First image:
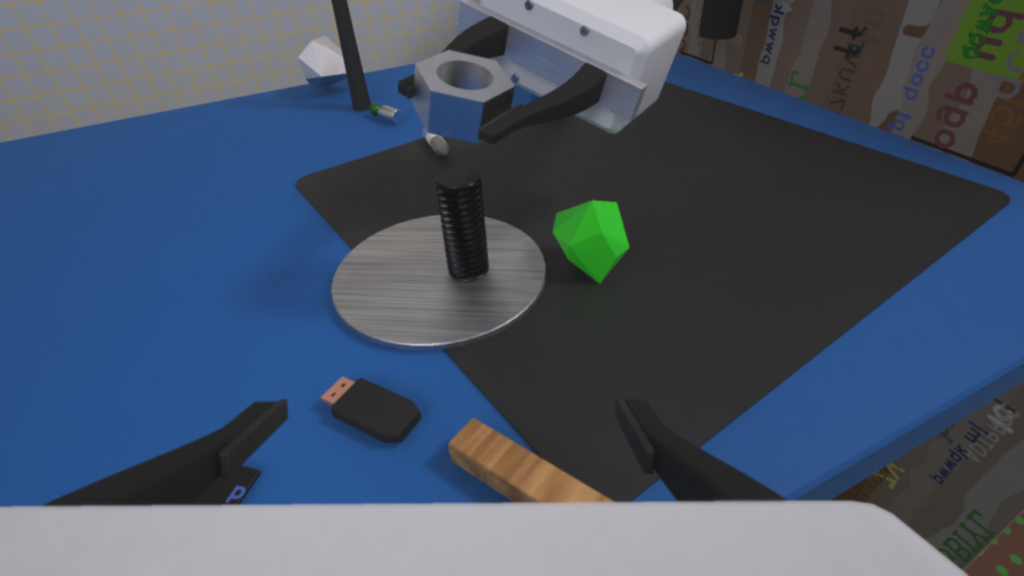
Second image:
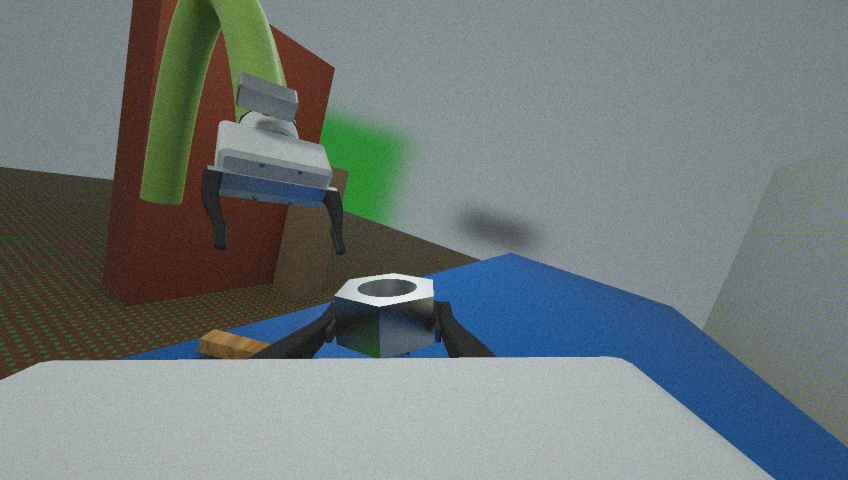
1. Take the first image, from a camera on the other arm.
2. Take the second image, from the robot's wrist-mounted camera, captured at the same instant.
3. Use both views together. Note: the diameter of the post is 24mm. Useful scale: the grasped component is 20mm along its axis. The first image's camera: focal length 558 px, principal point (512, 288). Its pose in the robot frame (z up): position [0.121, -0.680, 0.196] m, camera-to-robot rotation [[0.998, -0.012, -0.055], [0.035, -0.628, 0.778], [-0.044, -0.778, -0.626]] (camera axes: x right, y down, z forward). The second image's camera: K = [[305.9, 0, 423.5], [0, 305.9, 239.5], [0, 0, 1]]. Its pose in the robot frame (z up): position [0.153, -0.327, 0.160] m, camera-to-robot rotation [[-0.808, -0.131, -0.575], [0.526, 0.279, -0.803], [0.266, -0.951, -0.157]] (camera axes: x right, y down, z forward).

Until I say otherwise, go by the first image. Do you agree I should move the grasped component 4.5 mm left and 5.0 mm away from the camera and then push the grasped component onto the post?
Not yet. Swing the grasped component's back end 11° left and 11° away from the camera, pivoting on its bottom. Then make that move, and slide it straight on.
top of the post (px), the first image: (457, 176)
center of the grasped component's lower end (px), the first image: (460, 116)
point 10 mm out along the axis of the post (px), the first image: (455, 158)
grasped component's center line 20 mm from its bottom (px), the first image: (465, 75)
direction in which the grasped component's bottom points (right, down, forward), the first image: [-0.17, 0.66, 0.73]
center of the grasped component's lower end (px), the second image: (388, 332)
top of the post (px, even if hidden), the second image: (384, 403)
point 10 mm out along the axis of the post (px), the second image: (390, 383)
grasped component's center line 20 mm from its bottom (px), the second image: (387, 288)
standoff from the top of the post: 32.8 mm
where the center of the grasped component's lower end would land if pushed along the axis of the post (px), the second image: (370, 398)
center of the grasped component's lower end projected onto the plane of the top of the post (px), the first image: (467, 180)
